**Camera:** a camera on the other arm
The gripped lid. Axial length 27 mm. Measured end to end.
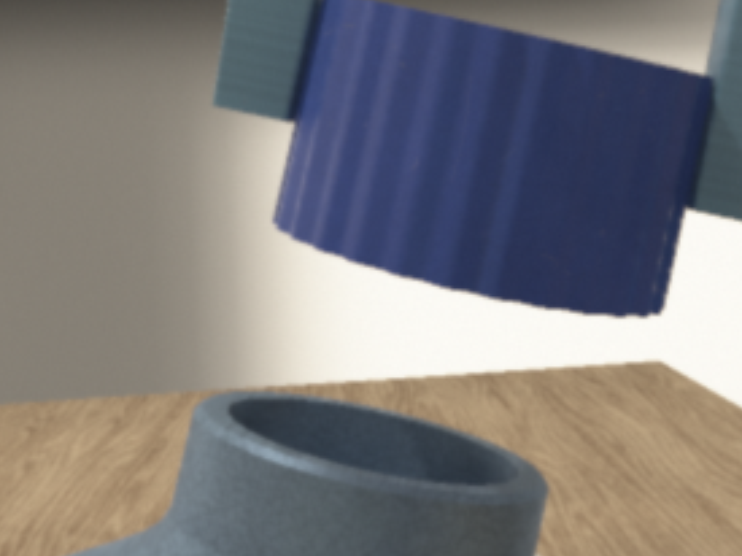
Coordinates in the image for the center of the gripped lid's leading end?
(468, 262)
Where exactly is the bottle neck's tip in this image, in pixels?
(373, 438)
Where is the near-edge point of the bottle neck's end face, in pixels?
(361, 476)
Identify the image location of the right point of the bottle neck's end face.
(543, 477)
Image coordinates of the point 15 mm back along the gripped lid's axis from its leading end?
(496, 134)
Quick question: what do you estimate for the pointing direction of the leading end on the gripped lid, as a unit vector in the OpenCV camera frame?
[-0.22, 0.98, -0.04]
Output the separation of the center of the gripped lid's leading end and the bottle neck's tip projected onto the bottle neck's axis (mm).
21
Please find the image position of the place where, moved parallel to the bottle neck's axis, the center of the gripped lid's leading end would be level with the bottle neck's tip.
(427, 447)
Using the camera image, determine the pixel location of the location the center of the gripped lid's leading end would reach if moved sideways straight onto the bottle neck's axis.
(415, 252)
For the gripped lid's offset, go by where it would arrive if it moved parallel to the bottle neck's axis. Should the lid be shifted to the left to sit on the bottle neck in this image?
Yes
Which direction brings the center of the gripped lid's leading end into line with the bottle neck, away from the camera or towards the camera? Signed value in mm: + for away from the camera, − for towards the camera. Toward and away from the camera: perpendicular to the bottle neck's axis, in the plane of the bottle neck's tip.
-2
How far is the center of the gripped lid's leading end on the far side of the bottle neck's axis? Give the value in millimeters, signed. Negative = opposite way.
+2
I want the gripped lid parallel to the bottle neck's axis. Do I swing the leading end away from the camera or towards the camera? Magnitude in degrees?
3.4° towards
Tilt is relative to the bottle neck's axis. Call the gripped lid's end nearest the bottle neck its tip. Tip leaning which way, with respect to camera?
Away from the camera.
